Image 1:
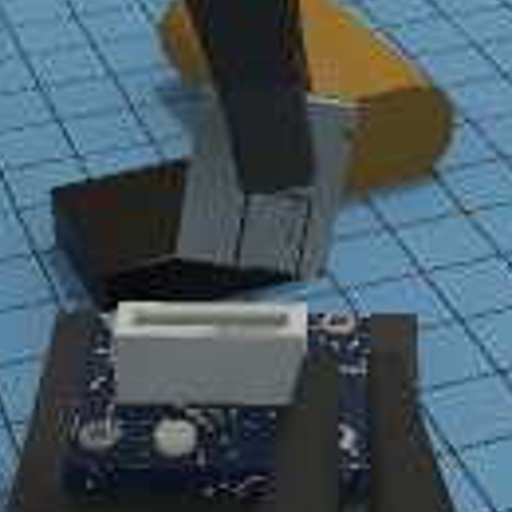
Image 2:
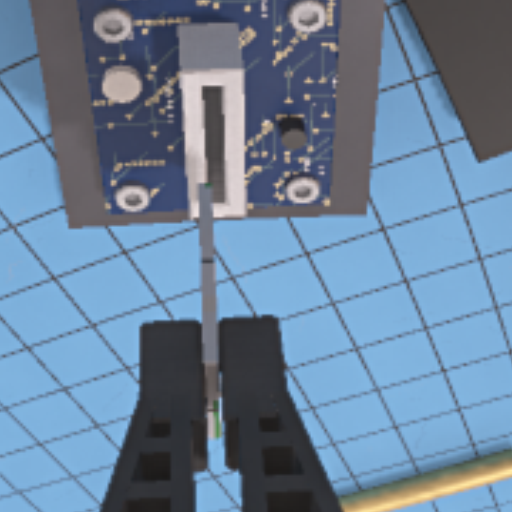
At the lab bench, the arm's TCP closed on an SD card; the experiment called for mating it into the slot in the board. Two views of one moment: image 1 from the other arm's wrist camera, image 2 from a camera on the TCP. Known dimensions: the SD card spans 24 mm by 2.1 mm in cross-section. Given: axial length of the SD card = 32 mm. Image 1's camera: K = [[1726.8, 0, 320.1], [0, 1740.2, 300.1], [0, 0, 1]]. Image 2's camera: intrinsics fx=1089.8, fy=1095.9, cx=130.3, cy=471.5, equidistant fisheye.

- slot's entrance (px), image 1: x=210, y=318
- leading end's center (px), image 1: x=250, y=265
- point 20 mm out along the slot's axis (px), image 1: x=205, y=215
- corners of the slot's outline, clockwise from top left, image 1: x=135, y=312, x=286, y=313, x=286, y=325, x=133, y=323
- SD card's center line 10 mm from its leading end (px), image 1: x=259, y=213
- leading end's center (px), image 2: x=207, y=228
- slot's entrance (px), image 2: x=215, y=148
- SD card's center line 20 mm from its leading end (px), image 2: x=211, y=333
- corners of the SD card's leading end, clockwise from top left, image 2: x=197, y=182, x=211, y=182, x=215, y=270, x=203, y=270
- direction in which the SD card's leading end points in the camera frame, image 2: [0.01, -0.91, 0.41]
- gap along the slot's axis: 11.8 mm
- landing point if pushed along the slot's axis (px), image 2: x=204, y=181
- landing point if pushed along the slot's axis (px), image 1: x=252, y=326
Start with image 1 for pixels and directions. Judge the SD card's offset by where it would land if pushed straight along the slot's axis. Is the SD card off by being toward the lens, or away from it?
Toward the lens, 2.7 mm.
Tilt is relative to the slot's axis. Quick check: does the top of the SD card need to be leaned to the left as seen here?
Yes.
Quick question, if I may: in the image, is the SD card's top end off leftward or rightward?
It is off 10° rightward.
